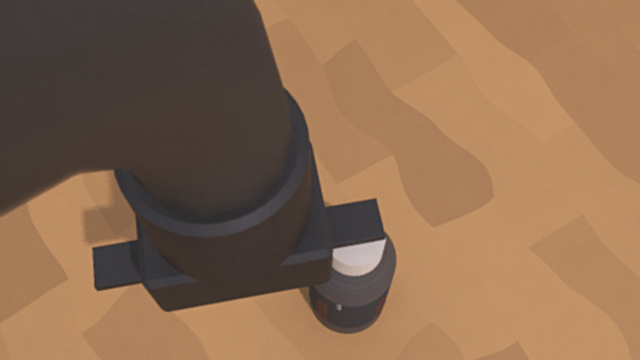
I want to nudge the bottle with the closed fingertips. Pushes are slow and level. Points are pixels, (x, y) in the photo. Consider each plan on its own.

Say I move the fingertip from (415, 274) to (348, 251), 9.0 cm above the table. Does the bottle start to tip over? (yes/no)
yes

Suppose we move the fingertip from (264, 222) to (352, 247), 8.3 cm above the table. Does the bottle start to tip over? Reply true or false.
true
